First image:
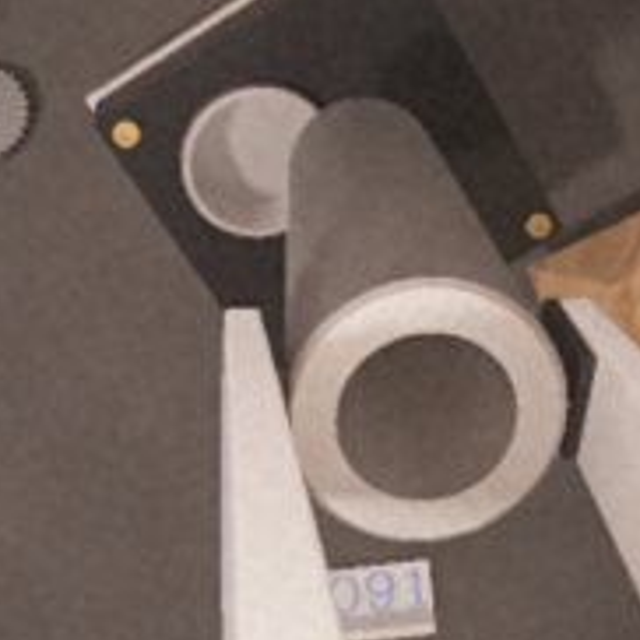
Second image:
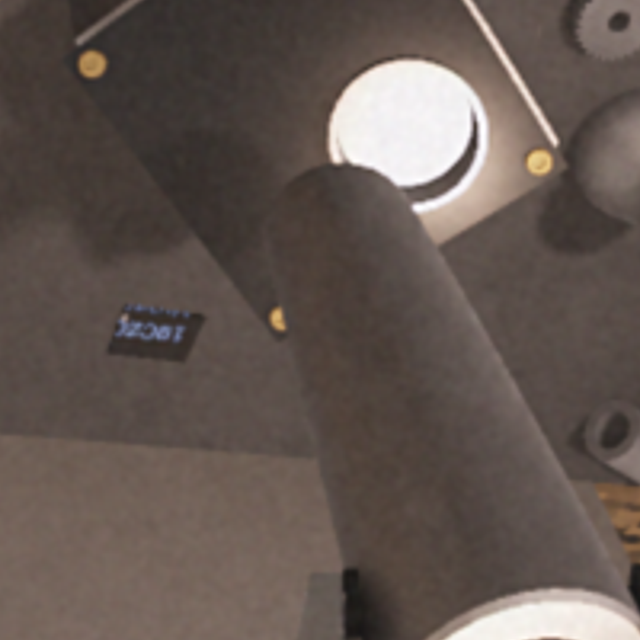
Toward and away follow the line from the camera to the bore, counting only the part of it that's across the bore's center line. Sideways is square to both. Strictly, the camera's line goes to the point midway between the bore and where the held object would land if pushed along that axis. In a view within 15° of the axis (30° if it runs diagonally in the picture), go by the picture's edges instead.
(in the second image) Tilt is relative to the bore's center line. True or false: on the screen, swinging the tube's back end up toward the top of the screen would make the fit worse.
False
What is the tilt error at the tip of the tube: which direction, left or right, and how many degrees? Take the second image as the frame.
Left, 8.2°
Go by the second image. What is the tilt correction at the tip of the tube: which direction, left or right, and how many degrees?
Right, 8.2°
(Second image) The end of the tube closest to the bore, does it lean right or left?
It leans left.
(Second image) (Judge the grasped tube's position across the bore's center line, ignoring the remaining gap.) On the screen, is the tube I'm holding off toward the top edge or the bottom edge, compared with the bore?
bottom
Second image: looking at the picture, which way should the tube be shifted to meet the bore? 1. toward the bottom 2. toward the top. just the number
2
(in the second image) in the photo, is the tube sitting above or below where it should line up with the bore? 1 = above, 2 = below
2
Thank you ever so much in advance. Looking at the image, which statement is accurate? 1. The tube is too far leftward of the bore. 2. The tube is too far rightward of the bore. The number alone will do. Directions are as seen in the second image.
1
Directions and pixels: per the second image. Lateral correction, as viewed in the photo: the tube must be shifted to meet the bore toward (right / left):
Right
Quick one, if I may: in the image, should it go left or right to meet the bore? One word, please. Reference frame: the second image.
right
